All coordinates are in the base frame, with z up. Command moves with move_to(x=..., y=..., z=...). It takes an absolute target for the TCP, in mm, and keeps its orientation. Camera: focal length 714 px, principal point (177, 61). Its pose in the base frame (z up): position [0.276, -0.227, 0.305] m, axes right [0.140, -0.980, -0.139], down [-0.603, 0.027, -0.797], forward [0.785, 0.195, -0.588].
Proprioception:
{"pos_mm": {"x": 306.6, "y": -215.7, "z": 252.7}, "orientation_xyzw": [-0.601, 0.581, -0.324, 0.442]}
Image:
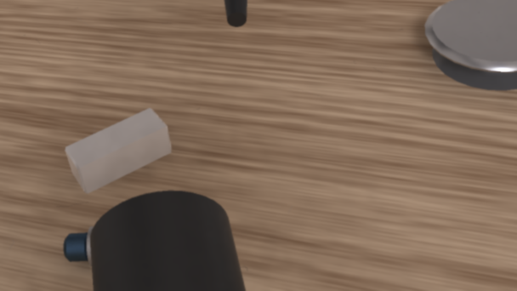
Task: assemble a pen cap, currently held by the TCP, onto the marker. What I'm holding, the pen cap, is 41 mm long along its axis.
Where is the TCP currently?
{"x": 306.6, "y": -215.7, "z": 252.7}
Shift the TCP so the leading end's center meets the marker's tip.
move_to(x=334.5, y=-220.7, z=256.1)
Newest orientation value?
[-0.601, 0.581, -0.324, 0.442]
